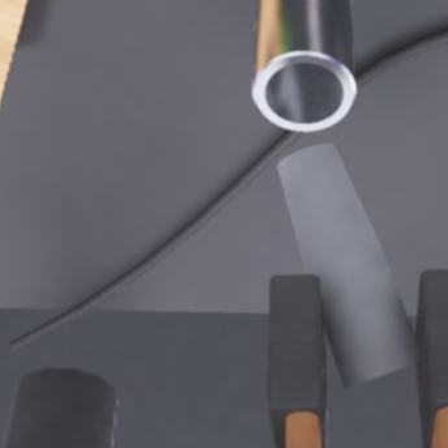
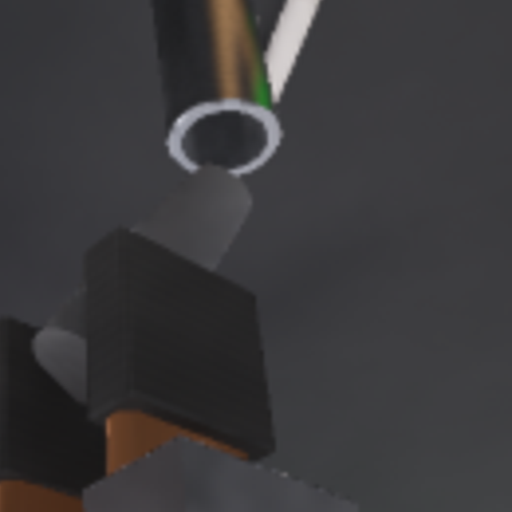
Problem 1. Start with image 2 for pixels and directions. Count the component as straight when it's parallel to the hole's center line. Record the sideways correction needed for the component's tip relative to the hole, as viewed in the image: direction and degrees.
Left, 33°
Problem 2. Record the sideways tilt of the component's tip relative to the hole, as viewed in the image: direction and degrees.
Right, 33°
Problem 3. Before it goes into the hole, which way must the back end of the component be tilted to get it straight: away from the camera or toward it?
The back end must be tilted 12° away from the camera.
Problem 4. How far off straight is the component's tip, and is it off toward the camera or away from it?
12°, away from the camera
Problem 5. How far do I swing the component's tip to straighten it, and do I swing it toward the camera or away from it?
12°, toward the camera
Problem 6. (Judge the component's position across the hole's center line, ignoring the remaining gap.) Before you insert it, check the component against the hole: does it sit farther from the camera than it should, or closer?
Closer
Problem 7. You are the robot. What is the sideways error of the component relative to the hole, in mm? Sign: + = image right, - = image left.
-1.8 mm
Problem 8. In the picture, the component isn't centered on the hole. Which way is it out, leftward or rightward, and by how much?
Leftward, 1.8 mm
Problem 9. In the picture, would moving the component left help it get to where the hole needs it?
No
